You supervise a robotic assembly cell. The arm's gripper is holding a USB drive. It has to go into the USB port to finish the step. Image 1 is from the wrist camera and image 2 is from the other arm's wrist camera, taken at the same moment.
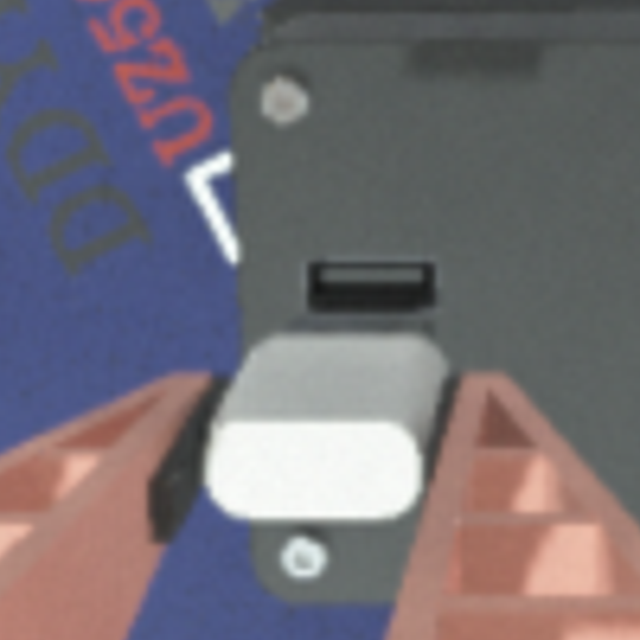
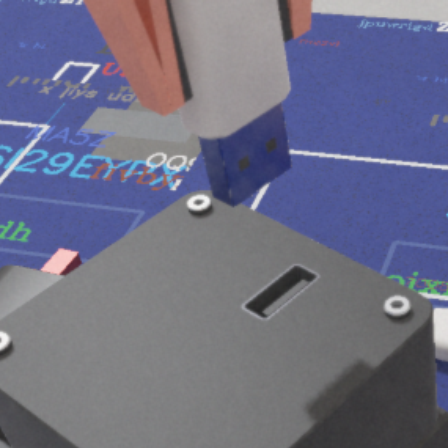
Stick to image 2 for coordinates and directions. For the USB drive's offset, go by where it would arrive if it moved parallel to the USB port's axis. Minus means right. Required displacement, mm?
-1 mm
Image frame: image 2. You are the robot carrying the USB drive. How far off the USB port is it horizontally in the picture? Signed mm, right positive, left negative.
-1 mm
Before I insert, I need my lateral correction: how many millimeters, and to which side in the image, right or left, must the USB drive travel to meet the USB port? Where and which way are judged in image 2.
1 mm, right
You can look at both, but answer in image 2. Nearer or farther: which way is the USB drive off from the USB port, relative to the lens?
Nearer
